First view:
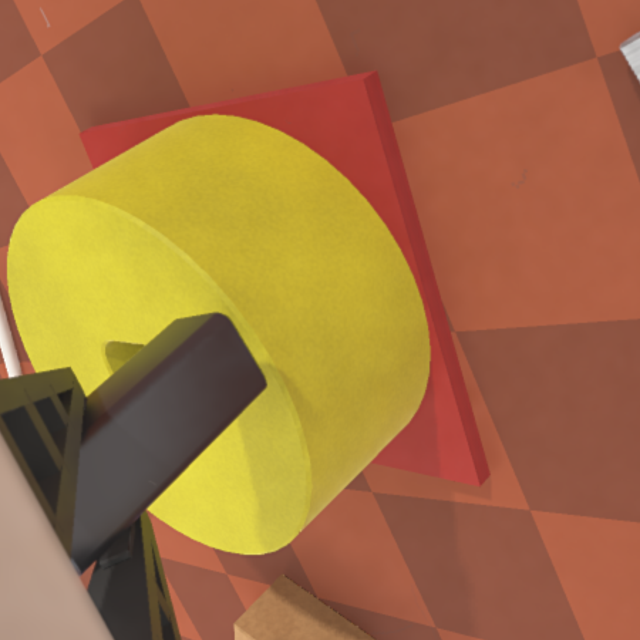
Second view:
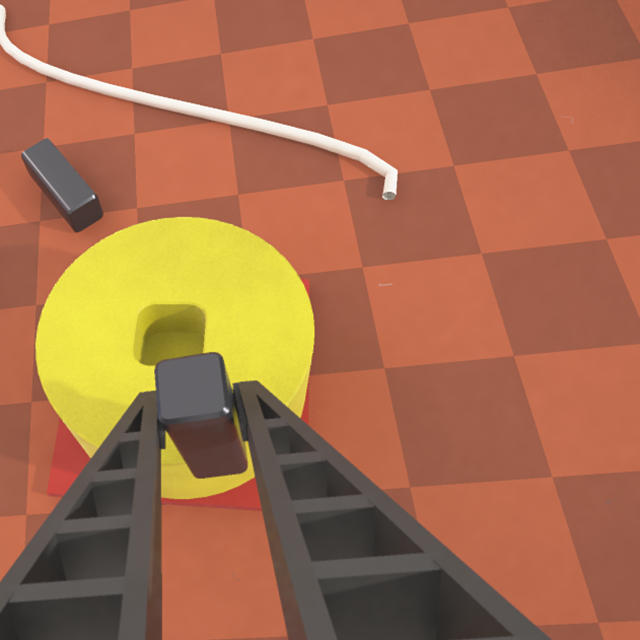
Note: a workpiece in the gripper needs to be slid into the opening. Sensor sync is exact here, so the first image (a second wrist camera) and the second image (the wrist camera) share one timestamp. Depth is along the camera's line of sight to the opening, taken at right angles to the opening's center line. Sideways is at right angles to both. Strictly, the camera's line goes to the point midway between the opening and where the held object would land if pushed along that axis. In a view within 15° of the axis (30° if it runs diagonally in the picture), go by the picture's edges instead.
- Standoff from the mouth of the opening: 8 mm
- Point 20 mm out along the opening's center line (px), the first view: (75, 443)
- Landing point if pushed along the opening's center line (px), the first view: (253, 326)
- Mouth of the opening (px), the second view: (169, 333)
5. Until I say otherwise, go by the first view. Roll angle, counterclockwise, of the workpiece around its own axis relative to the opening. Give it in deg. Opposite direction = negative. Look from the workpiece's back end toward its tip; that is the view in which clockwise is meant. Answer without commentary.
10
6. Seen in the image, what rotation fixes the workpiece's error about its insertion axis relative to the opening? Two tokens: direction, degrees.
clockwise 10
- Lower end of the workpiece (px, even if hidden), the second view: (217, 450)
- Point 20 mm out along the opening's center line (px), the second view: (160, 299)
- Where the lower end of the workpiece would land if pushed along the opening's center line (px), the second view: (219, 459)
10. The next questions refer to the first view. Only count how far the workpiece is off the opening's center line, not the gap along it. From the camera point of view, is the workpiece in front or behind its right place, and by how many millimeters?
In front, 43 mm
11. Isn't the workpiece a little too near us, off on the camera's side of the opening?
Yes
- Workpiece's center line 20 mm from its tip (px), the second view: (207, 424)
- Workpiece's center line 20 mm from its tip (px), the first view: (140, 427)
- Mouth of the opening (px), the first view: (146, 389)
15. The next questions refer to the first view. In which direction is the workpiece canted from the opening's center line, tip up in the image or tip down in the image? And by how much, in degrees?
Up, 4 deg
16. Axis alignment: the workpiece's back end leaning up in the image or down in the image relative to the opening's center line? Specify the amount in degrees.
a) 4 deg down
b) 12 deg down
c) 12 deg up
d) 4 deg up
a
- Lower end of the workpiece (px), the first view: (222, 350)
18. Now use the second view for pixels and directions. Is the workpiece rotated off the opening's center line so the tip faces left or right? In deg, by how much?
Right, 4 deg
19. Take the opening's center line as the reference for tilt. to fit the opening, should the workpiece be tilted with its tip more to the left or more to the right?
left
